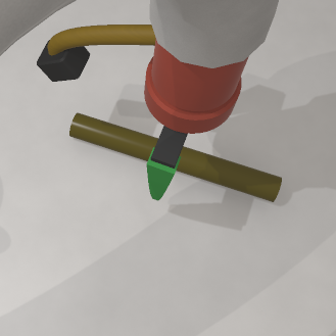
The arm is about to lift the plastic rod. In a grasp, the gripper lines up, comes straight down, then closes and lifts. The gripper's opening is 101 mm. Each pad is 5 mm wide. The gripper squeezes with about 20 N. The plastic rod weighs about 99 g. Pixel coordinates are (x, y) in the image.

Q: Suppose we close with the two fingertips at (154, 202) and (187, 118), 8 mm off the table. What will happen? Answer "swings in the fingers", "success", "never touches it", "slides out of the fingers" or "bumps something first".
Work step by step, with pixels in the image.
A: Way in: clear.
The fingers overlap it by 18 mm from their tips.
Width at the pads: 25 mm
Once gripped, the pads press on it head-on.
Weight: about 99 g
Center of mass: (172, 156), 1 mm horizontally from the middle of where it's gripped
The pads can hold that.
Answer: success
